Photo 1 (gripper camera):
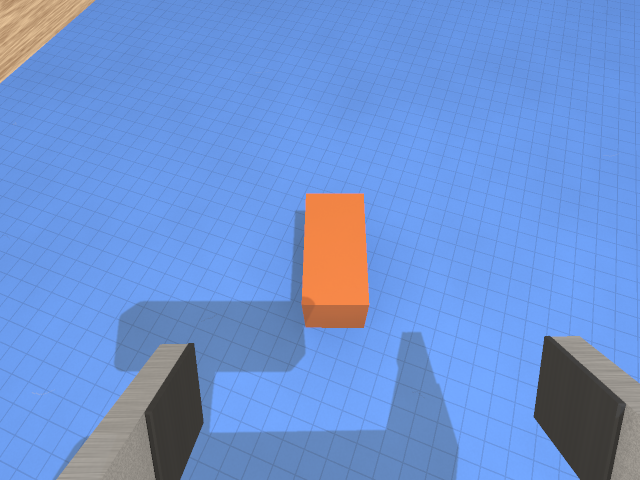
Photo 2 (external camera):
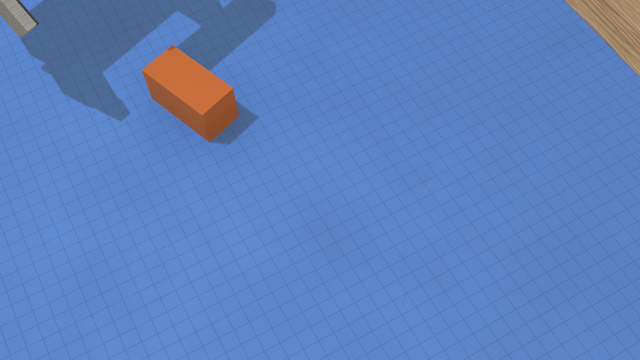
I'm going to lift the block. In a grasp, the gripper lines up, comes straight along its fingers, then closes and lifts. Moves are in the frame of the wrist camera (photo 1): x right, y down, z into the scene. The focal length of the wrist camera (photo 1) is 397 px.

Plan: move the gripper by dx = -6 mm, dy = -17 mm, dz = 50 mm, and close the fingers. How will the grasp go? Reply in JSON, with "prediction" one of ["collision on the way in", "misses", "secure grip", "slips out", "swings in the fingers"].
{"prediction": "misses"}
